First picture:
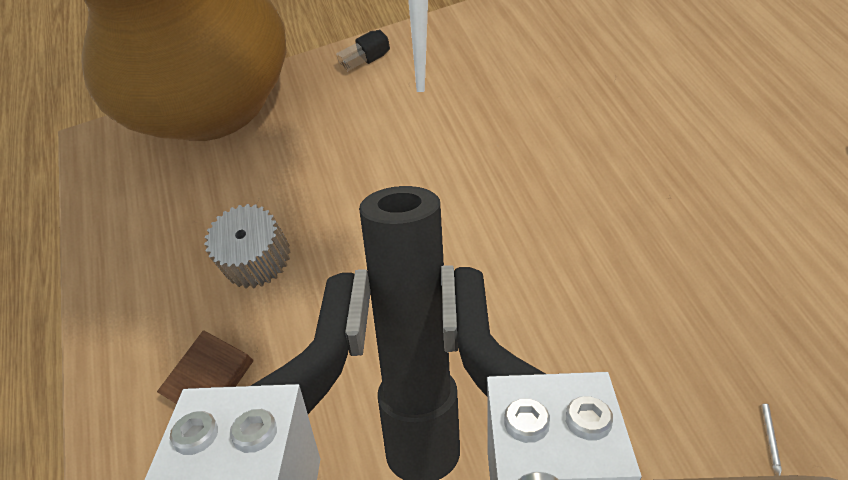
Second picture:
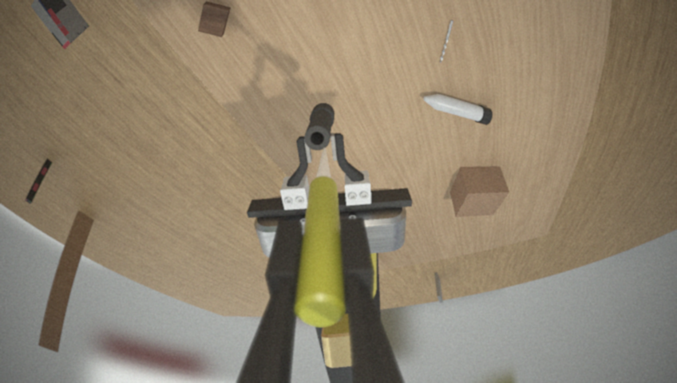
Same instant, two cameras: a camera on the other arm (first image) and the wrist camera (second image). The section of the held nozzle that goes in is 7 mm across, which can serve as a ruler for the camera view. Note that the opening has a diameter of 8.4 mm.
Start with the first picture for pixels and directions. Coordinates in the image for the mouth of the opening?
[399, 202]
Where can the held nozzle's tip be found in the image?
[420, 91]
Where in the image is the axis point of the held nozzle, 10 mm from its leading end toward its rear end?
[419, 30]
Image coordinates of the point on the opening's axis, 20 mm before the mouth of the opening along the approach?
[389, 98]
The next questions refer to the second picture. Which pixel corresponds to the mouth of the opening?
[317, 138]
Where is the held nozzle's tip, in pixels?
[324, 149]
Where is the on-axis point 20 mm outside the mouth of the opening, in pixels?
[314, 149]
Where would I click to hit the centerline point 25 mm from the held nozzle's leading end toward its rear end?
[323, 166]
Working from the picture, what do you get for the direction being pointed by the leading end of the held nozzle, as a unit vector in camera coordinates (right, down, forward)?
[-0.02, -0.43, 0.90]
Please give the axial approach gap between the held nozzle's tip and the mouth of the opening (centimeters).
2.10 cm
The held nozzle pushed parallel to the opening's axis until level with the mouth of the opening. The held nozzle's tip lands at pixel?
[326, 137]
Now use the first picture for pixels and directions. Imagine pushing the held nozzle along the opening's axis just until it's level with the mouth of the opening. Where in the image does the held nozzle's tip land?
[428, 200]
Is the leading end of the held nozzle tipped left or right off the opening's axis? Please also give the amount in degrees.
Left, 2 degrees
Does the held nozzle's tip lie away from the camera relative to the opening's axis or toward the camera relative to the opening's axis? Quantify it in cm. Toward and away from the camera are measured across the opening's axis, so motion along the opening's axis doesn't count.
Toward, 0.04 cm
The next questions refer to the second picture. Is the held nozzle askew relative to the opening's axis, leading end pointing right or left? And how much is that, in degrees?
Left, 2 degrees
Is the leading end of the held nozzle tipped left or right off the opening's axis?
Left
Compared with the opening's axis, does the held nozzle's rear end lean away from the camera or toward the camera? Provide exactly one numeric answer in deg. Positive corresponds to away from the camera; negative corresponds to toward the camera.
-1
